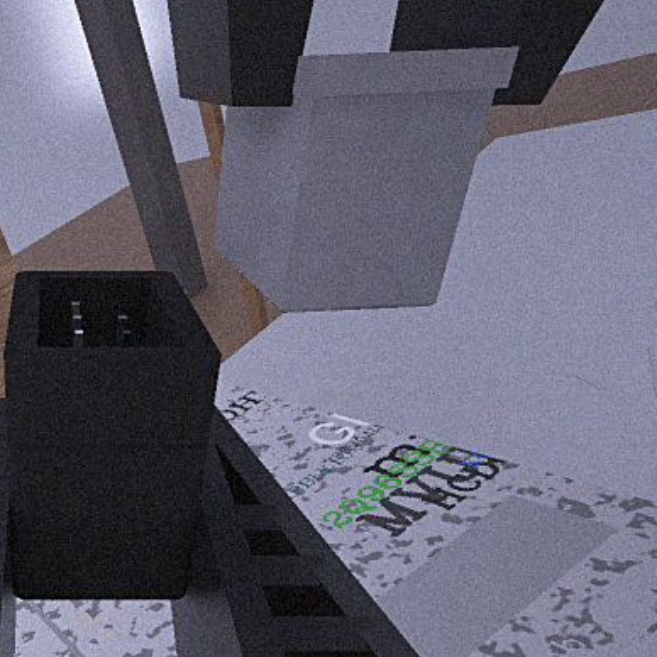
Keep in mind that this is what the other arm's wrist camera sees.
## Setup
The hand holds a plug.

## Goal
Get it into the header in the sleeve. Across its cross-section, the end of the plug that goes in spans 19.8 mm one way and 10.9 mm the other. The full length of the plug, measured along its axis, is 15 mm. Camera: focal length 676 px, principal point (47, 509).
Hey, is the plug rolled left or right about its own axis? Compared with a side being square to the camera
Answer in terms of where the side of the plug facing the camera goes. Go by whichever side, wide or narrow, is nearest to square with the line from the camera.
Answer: right
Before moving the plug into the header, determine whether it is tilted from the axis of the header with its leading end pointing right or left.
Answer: right
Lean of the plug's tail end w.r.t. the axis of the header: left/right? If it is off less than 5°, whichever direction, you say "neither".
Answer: neither
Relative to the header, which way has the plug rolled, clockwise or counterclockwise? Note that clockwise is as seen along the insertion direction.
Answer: counterclockwise
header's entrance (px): (102, 307)
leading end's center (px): (307, 274)
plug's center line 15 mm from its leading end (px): (345, 55)
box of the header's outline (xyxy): [37, 277, 184, 347]
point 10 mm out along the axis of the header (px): (107, 184)
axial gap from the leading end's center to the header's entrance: 0.004 m
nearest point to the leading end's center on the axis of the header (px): (104, 265)
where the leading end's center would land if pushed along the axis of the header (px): (298, 318)
